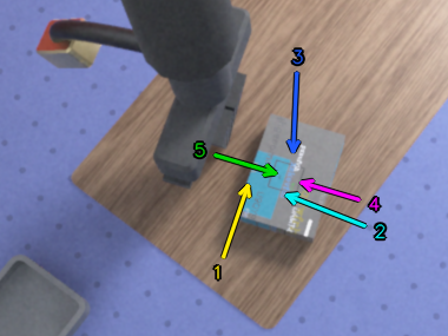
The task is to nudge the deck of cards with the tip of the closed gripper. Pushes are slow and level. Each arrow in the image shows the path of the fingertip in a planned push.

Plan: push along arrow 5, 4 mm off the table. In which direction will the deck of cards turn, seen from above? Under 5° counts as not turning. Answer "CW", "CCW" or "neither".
neither
